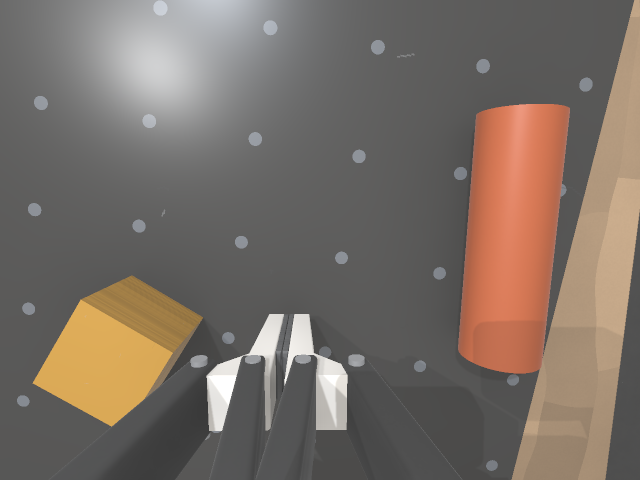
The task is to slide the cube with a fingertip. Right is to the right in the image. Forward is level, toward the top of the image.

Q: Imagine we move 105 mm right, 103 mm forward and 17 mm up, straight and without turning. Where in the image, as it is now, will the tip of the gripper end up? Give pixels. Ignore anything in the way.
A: (599, 54)

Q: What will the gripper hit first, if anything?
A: The rod

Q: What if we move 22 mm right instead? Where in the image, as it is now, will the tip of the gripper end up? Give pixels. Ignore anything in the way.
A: (341, 332)
